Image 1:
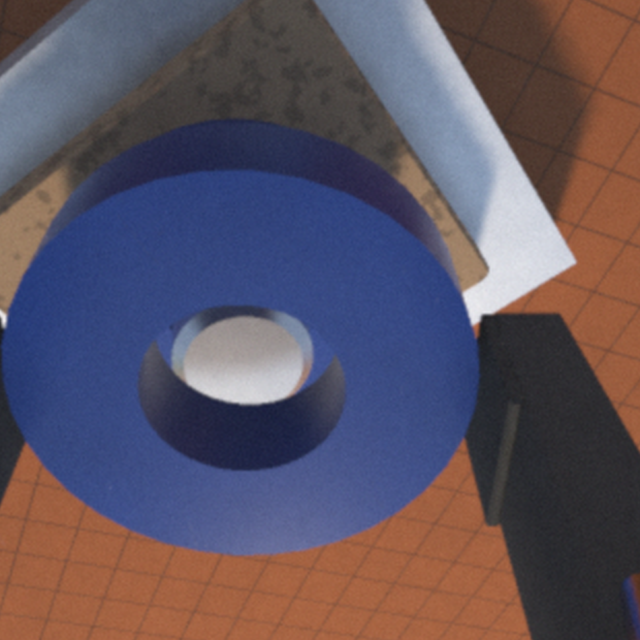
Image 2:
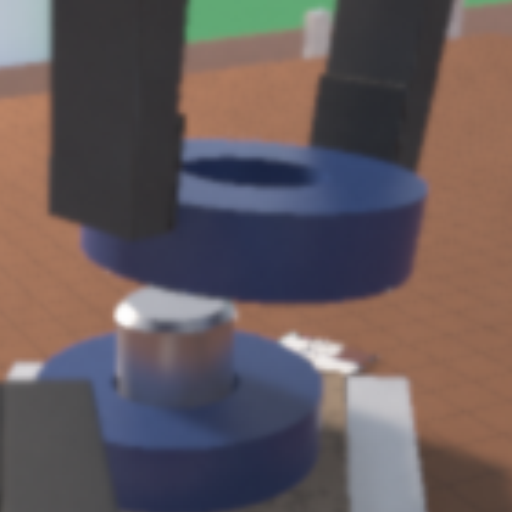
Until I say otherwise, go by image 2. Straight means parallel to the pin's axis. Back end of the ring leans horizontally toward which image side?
Right
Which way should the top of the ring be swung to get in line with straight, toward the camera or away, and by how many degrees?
Toward the camera, 3°
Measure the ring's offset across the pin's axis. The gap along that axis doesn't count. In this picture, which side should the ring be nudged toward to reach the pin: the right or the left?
It should be nudged toward the left.
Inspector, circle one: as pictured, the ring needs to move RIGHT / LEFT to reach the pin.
Left
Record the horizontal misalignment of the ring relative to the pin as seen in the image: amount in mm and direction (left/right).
13 mm right
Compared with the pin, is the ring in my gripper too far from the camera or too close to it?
It's too close to the camera.
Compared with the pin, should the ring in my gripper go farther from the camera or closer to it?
It should go farther from the camera.
